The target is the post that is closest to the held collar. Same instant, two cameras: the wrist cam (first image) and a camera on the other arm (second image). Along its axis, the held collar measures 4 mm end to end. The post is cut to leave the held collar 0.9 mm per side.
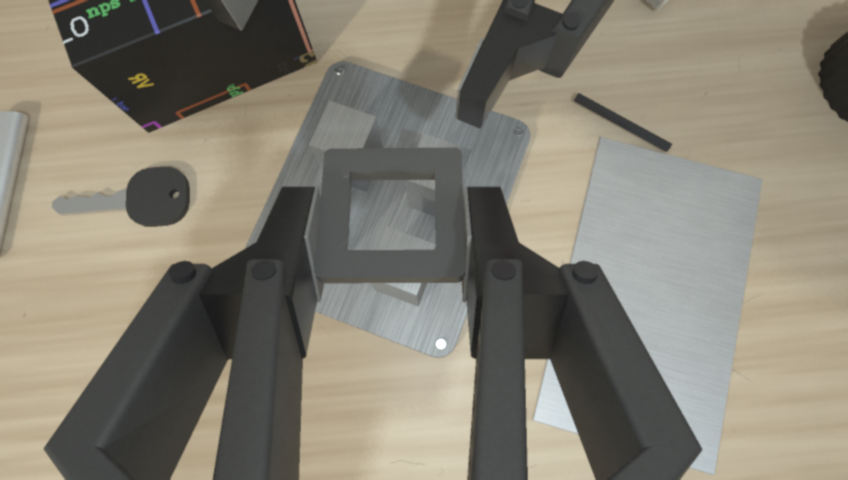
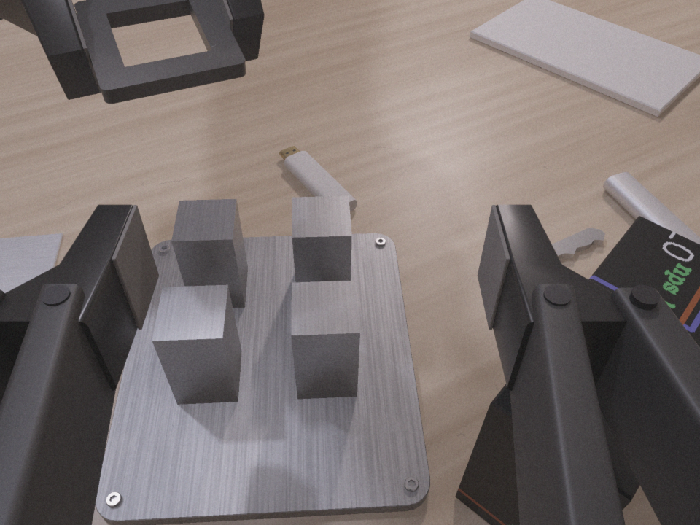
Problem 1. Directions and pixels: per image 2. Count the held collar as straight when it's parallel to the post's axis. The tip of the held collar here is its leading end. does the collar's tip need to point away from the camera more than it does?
no
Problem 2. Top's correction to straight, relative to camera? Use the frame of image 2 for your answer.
10° away from the camera.
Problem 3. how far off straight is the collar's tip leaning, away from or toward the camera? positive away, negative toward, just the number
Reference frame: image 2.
+10°
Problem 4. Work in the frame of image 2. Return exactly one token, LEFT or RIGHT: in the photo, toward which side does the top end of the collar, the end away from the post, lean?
RIGHT
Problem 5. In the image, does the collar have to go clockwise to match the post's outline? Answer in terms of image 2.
Yes.
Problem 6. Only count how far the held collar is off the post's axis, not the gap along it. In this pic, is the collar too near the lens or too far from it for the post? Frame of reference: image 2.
Too far
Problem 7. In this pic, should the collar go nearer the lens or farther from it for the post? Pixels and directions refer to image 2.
Nearer
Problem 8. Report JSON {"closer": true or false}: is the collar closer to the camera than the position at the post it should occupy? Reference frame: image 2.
{"closer": false}
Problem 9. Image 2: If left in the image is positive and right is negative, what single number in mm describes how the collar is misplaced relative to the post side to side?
+1 mm
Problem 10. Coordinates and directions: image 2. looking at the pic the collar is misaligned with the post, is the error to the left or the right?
to the left
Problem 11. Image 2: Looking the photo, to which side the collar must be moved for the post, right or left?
Right
